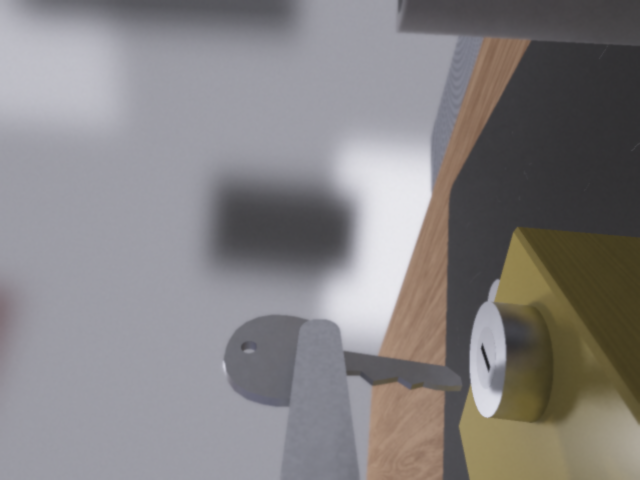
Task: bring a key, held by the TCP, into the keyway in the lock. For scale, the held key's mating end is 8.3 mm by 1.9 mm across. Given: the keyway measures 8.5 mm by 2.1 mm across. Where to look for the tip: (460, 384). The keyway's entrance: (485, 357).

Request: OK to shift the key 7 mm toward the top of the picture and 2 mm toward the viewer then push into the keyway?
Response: No. Swing the key's tail end 2.1 degrees toward the bottom of the picture and 2.1 degrees away from the viewer, pivoting on its tip. Twist it 3.2 degrees anticlockwise, as seen from its tail end. Then make that move, and slide it straight in.
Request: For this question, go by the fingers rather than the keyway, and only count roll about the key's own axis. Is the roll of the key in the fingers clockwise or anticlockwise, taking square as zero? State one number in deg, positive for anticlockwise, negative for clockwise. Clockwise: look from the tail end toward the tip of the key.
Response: -3.1
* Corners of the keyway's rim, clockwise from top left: (482, 341), (490, 366), (488, 373), (480, 348)
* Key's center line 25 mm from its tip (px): (356, 367)
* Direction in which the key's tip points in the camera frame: [0.99, 0.14, -0.06]
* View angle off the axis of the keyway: 72.9 degrees
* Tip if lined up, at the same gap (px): (463, 354)
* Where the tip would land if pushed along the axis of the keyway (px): (481, 386)
